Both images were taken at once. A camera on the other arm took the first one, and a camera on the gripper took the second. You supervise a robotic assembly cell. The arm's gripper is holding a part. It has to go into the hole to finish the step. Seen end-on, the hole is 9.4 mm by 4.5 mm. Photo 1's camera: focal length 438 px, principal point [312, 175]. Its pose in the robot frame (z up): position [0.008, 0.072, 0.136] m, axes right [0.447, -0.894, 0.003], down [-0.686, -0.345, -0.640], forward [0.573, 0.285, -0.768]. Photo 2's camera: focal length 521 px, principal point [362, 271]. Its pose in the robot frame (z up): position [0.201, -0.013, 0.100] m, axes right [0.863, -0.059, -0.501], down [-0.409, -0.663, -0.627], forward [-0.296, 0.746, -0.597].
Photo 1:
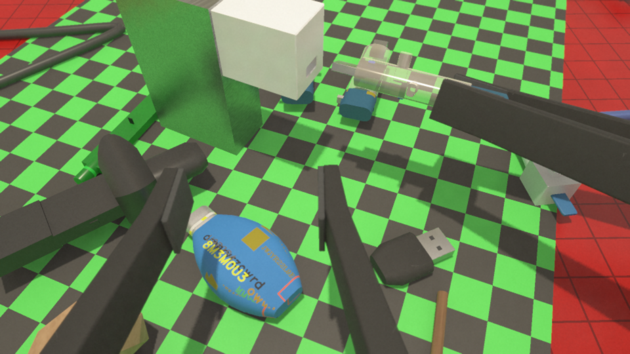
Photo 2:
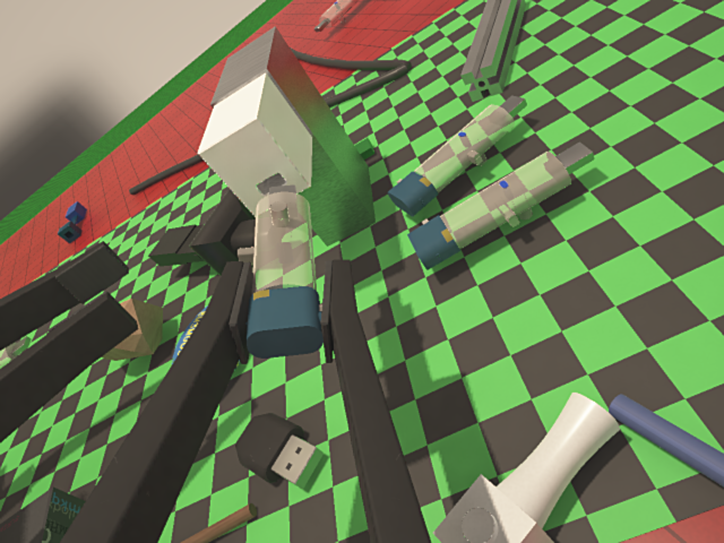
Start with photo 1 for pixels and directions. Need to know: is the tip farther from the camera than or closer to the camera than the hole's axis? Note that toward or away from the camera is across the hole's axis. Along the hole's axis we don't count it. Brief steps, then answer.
Photo 1: tip at [334, 65], hole at [311, 66]
Photo 2: tip at [282, 190], hole at [271, 184]
Let g be the gap along the axis, d the offset away from photo 1's camera, and s the offset downward in photo 1
s ≈ -3.1 mm
In photo 1 it looks 8.5 mm out along the axis: 0.93 g + 0.36 d = 8.5
In photo 2 it looks 3.8 mm across the axis (right is positive): 1.0 d + 0.07 s = 3.8
Solving: g = 7.6 mm, d = 4.0 mm
So: Farther
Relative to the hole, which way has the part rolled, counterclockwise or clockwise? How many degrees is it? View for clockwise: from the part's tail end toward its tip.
Clockwise, 29°
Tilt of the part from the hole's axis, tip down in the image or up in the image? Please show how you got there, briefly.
Tip at [334, 65]
30 mm back along its center line: [408, 84]
If it were straight, that would be at [407, 86]
The difference has a component of 3.2 px up in the image
At about 2.73 px/mm, that's 3.2 / 2.73 = 1.2 mm
Its tail end leans asin(1.2 / 30) = 2° that way, so its tip points down in the image
So: Down
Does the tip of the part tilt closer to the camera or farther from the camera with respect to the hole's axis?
Closer
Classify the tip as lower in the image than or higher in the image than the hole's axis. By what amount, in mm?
Higher, 3.1 mm
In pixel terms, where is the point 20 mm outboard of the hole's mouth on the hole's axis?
[358, 81]
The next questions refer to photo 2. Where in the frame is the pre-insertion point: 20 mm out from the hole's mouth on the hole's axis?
[266, 220]
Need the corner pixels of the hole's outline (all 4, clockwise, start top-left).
[255, 186], [278, 172], [286, 183], [263, 195]
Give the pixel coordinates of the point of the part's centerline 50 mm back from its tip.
[284, 297]
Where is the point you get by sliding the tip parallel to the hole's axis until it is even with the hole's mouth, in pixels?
[284, 177]
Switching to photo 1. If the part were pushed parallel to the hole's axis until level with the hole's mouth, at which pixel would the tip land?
[317, 60]
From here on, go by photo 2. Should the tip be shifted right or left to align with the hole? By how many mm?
Left, 3.9 mm
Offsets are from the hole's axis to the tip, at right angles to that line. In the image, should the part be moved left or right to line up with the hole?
Left
